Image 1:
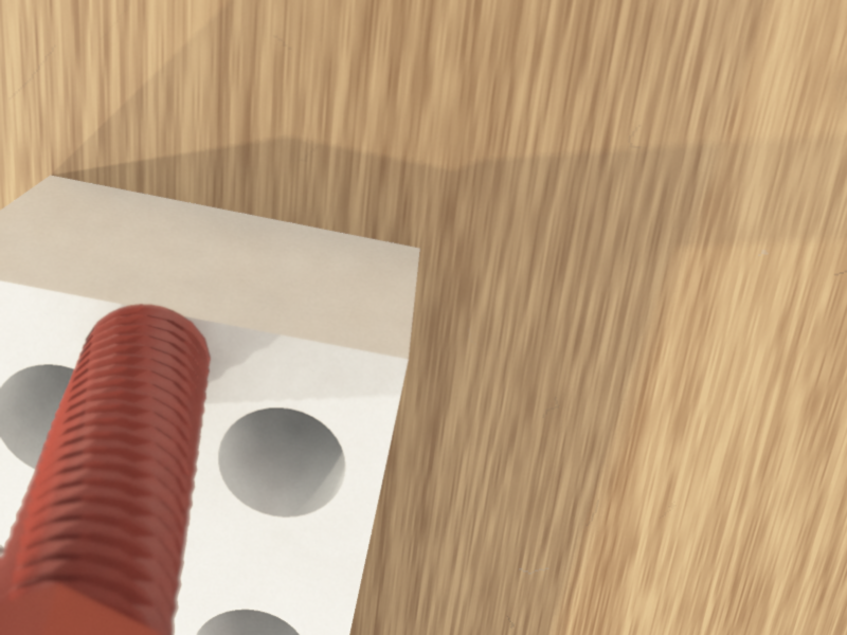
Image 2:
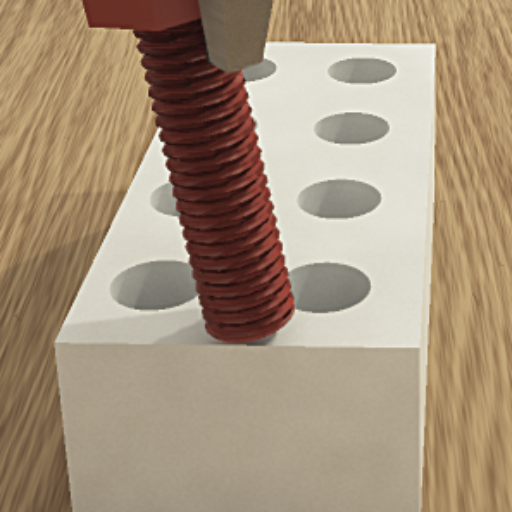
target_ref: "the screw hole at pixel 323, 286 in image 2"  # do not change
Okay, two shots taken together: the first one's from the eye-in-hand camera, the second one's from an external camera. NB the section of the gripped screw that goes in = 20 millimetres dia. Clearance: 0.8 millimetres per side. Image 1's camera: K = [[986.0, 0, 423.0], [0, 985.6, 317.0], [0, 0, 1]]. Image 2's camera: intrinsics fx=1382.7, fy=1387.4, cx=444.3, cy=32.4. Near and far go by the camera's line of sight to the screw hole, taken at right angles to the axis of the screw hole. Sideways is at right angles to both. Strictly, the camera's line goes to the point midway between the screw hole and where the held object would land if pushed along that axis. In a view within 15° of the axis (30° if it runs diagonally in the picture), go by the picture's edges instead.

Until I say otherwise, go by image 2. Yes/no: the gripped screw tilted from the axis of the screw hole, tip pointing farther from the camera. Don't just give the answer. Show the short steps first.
If it were straight, the gripped screw would be seen about 58° from end-on
It's seen about 61° from end-on
Its back end leans 61 - 58 = 3° farther from the camera, so its tip points closer to the camera
So: No

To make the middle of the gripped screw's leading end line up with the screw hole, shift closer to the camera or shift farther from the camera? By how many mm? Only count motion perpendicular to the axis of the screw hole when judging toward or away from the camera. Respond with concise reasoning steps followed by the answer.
Image 2: tip at (251, 319), screw hole at (323, 286)
Image 1: tip at (147, 356), screw hole at (58, 422)
Let g be the gap along the axis, d the offset away from image 2's camera, and s the offset to the right in image 2
s ≈ -16.0 mm
In image 2 it looks -6.1 mm out along the axis: 0.85 g + 0.52 d + 0.02 s = -6.1
In image 1 it looks 4.9 mm across the axis (right is positive): 0.58 d - 0.82 s = 4.9
Solving: g = 1.9 mm, d = -14.2 mm
So: Farther, 14.2 mm

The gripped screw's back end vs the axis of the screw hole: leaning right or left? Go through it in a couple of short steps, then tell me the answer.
Tip at (251, 319)
50 mm back along its center line: (201, 105)
If it were straight, that would be at (241, 105)
The difference has a component of 40.0 px left
At about 5.0 px/mm, that's 40.0 / 5.0 = 8.0 mm
Its back end leans asin(8.0 / 50) = 9° that way, so its tip points right
So: Left
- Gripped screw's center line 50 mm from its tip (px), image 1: (93, 568)
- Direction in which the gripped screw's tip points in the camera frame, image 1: [-0.13, -0.45, 0.89]
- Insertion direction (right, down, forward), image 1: [0.03, -0.40, 0.92]
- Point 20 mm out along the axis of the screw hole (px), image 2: (321, 208)
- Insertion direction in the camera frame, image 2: [-0.01, 0.93, 0.36]
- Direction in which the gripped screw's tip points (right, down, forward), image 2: [0.16, 0.93, 0.33]
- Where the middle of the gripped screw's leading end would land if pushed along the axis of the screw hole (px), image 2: (251, 325)
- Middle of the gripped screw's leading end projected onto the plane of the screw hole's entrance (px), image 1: (150, 352)
